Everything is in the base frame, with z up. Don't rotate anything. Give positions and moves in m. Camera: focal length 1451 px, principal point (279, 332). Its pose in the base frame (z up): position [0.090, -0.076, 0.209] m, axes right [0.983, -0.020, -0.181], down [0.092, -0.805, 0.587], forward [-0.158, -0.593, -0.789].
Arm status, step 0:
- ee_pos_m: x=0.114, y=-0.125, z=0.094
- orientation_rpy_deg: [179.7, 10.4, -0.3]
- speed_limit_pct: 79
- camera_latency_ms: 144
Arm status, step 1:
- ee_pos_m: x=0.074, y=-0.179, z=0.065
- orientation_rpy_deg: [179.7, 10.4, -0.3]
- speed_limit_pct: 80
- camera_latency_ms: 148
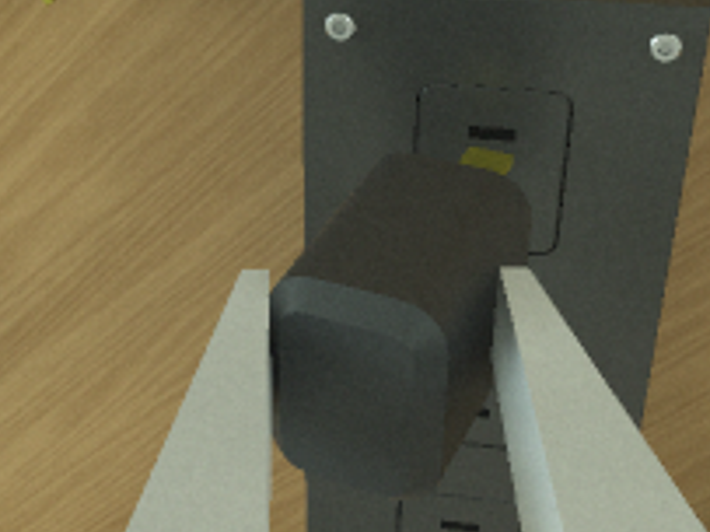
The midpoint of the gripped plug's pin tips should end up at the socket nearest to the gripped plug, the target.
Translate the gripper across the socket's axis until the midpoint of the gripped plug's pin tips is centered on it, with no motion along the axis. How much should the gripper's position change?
x=0.000, y=-0.001, z=0.000
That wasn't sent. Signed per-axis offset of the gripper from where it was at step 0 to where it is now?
x=-0.040, y=-0.054, z=-0.029
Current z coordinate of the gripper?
0.065
